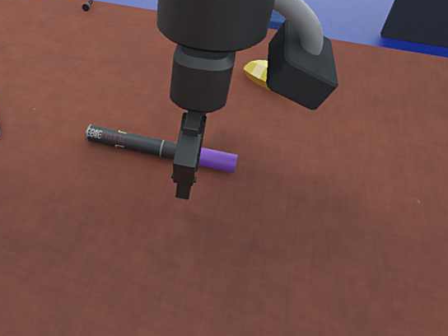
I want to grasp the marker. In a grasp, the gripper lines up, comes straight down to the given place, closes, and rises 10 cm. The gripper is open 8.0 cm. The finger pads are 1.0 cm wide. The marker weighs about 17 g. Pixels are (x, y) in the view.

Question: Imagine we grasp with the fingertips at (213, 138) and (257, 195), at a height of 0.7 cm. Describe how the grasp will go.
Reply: It slips out as the fingers close.
